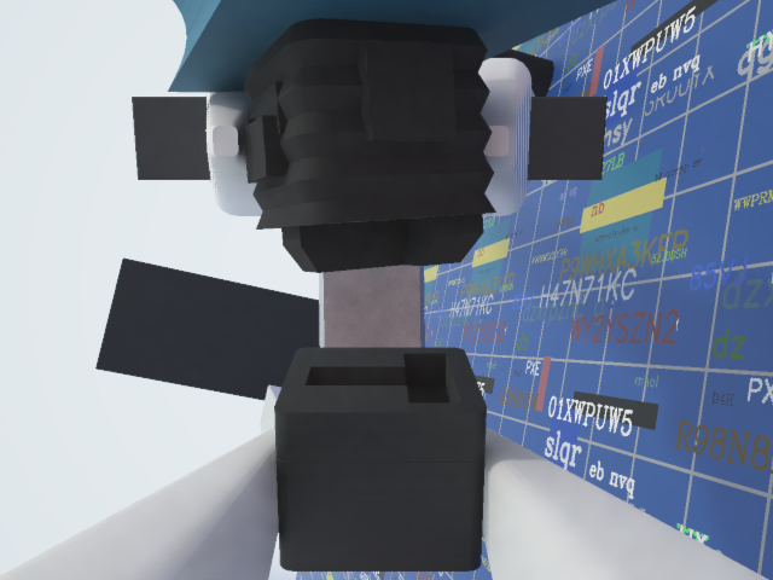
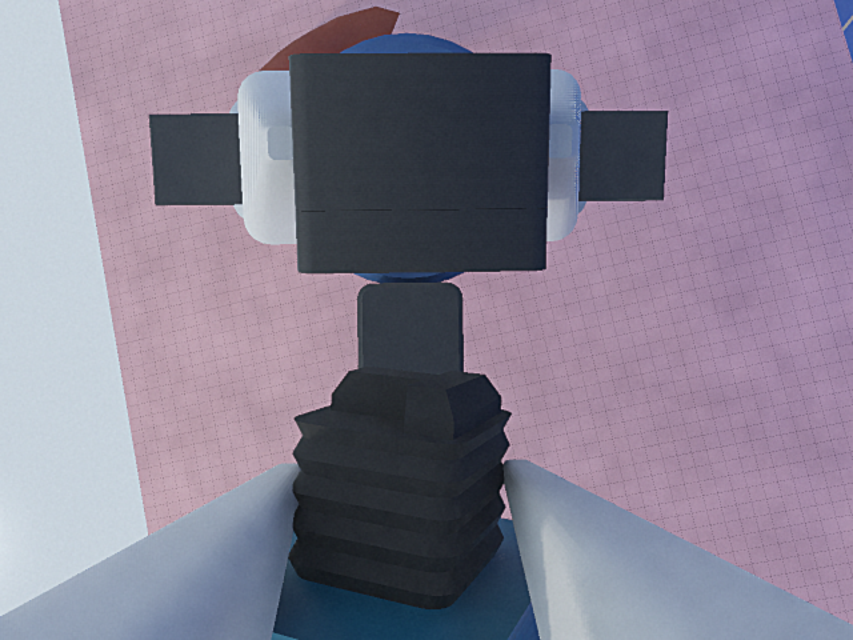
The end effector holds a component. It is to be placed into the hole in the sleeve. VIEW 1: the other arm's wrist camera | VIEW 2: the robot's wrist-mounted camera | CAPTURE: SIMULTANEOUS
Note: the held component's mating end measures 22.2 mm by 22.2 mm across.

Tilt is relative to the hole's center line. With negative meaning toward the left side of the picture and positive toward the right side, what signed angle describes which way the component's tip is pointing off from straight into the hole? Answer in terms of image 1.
+4°
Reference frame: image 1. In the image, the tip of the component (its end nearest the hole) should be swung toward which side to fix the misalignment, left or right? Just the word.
left
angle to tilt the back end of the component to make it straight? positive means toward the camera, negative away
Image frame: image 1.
+7°
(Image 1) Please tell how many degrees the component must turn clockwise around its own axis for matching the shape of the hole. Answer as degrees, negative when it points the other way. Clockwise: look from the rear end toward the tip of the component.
24
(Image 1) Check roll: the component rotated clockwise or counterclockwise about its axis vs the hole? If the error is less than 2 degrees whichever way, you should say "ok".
counterclockwise
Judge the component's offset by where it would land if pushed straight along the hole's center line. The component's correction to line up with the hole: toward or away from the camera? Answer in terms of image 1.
Away
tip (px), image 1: [371, 266]
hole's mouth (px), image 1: [380, 375]
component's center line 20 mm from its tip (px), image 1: [361, 118]
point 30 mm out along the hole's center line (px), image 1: [380, 180]
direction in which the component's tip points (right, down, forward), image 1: [0.07, 0.99, 0.09]
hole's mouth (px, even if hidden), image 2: [419, 256]
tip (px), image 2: [411, 374]
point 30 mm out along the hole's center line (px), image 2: [421, 467]
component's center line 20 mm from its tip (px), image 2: [403, 505]
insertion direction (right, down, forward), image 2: [-0.01, -0.98, -0.20]
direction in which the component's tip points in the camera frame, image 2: [0.06, -1.00, -0.07]
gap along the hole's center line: 19 mm
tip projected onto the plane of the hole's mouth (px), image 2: [409, 249]
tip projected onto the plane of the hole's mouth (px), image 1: [372, 396]
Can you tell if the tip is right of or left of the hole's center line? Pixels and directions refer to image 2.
left
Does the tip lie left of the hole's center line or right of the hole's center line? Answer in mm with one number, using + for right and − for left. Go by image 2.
-1
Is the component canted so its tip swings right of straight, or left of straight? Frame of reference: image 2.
Right
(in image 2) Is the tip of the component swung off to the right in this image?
Yes.
